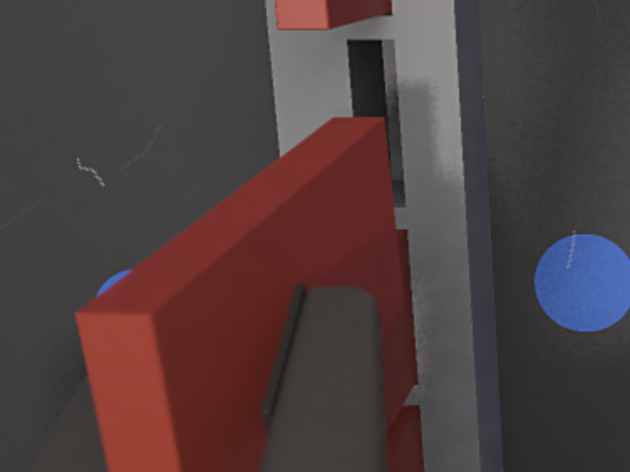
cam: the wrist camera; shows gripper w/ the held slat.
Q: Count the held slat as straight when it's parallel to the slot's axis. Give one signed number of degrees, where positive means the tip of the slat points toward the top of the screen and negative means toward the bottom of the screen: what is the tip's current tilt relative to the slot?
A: 7
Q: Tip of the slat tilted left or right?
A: Right
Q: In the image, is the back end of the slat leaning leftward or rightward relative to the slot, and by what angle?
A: Leftward, 6°
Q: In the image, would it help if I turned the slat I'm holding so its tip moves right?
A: No
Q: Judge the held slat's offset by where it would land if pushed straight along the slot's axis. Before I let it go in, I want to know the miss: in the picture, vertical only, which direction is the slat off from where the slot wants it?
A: Down
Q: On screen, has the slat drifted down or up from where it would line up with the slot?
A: Down
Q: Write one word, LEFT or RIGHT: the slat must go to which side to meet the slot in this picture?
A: LEFT
